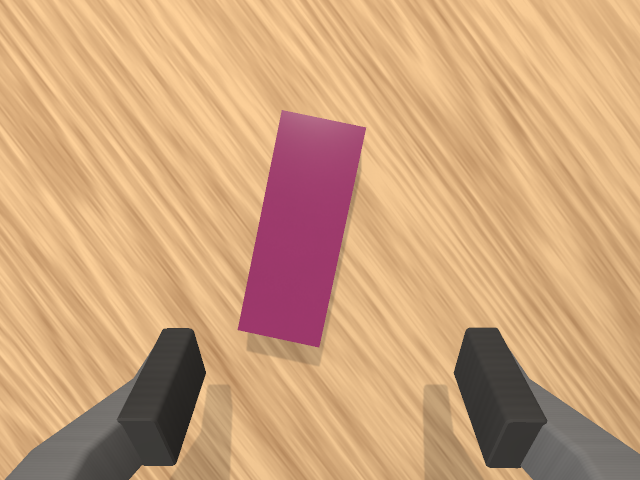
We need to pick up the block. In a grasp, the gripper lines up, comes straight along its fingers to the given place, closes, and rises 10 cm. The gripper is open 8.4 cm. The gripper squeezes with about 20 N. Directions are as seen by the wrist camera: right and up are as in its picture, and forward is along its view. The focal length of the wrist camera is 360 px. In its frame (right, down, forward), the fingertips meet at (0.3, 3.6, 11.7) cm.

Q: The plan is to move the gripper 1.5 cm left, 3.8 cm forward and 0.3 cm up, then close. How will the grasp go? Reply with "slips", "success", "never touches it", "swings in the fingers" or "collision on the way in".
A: success

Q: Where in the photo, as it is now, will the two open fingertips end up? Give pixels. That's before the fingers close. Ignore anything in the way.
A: (194, 318) and (388, 318)

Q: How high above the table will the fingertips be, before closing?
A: 1.2 cm

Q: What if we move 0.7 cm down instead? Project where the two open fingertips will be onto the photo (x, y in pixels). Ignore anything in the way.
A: (200, 374) and (458, 374)

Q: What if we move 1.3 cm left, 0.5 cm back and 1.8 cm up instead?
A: (154, 300) and (423, 299)

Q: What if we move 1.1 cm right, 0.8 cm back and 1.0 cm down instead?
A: (229, 393) and (506, 393)

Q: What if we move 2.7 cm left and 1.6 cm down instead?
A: (117, 399) and (374, 399)
